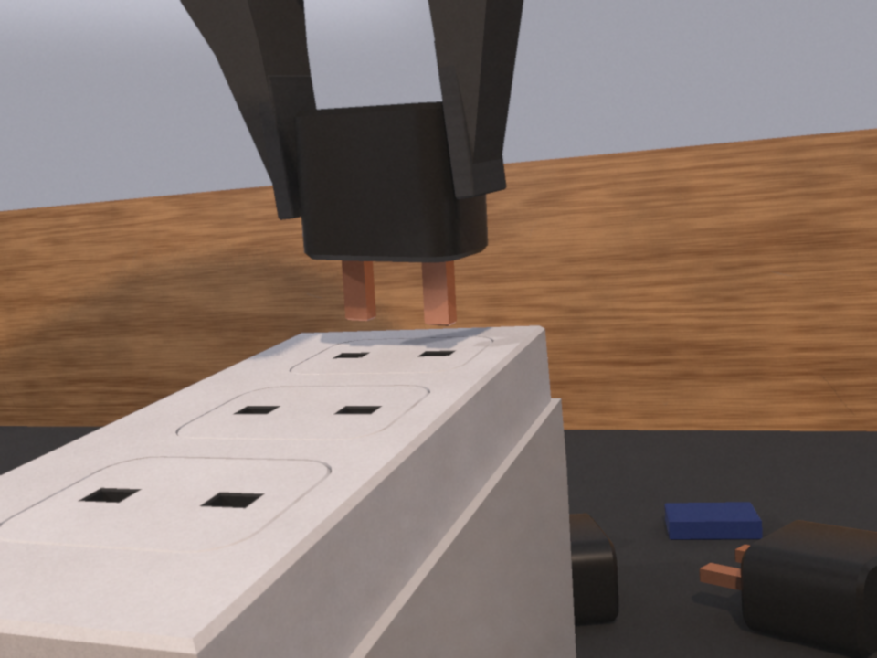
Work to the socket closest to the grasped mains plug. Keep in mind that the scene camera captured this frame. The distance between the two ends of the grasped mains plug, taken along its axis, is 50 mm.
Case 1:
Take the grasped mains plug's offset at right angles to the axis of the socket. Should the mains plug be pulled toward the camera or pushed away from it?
pulled
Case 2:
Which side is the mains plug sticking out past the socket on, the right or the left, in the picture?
right
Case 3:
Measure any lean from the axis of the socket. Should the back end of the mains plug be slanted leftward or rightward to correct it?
It should be slanted leftward.
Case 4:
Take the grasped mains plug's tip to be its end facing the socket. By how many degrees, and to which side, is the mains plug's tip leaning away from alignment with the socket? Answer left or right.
3 degrees, left
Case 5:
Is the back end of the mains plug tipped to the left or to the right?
right
